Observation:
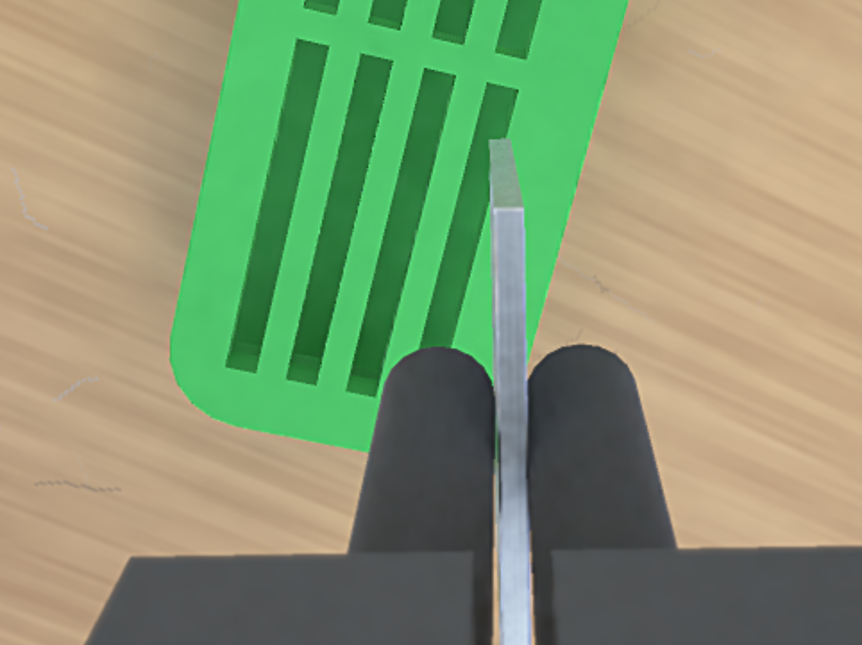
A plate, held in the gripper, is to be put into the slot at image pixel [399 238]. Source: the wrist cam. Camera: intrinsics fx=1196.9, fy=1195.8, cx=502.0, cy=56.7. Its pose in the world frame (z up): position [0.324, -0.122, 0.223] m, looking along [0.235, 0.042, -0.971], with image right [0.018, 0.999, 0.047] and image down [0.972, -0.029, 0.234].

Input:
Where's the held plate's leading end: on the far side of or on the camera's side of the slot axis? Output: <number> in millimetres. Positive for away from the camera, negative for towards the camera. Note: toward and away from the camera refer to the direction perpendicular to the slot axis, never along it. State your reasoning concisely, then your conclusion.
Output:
Leading end at [503, 336], slot at [399, 238]
Gap along the axis ≈ 27.0 mm
Pushed straight in, it lands at [494, 249]
Its miss has a component of 12.2 px away from the camera
Scale that way ≈ 6.58 px/mm
Offset = 12.2 / 6.58 = 1.9 mm
Final answer: 1.9

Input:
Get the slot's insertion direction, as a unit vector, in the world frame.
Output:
[0.00, 0.00, -1.00]

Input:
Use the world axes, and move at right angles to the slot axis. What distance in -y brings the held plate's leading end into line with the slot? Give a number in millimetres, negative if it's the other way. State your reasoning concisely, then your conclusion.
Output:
Move right ≈ -13.4 mm, along [0.02, 1.00, 0.00]
Move away from the camera ≈ -1.9 mm, along [1.00, -0.02, 0.00]
y: -13.4 × 1.0 + -1.9 × -0.02 = -13.4 mm
Final answer: 13.4

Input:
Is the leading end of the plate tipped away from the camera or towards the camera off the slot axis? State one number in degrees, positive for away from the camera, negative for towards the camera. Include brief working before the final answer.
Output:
Leading end at [503, 336]
30 mm back along its center line: [510, 433]
If it were straight, that would be at [517, 479]
The difference has a component of 44.0 px towards the camera
At about 9.3 px/mm, that's 44.0 / 9.3 = 4.7 mm
Its tail end leans asin(4.7 / 30) = 9° that way, so its leading end points away from the camera
Final answer: 9

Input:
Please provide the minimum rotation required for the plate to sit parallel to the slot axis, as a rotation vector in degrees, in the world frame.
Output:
[-1, 9, 0]

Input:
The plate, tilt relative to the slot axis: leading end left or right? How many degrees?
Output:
Right, 1°

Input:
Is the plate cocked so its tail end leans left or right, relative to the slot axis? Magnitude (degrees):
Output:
Left, 1°

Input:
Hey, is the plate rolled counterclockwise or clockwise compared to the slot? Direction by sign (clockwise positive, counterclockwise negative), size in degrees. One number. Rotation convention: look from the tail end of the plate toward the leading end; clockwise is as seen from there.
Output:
-15

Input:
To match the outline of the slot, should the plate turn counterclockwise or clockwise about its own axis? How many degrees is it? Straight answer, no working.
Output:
Clockwise, 15°

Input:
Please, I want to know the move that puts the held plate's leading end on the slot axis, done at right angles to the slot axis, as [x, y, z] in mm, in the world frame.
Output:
[-2.2, -13.4, 0.0]
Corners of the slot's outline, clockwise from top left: [424, 67], [456, 75], [375, 397], [345, 391]
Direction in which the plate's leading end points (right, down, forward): [-0.02, -0.08, 1.00]
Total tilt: 9°
